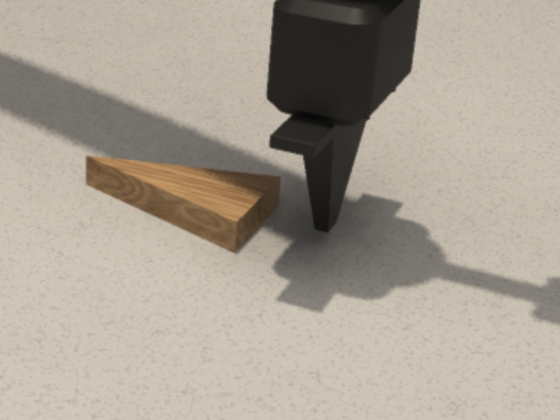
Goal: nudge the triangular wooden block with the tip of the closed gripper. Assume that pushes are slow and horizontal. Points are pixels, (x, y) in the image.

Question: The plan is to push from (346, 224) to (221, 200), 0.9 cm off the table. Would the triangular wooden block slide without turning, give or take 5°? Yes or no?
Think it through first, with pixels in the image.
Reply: In the image, it goes mostly left.
The center of mass is at (198, 198).
The push's line passes through the center of mass.
Pushing left, through the center of mass, slides it with almost no turn.
Answer: Yes
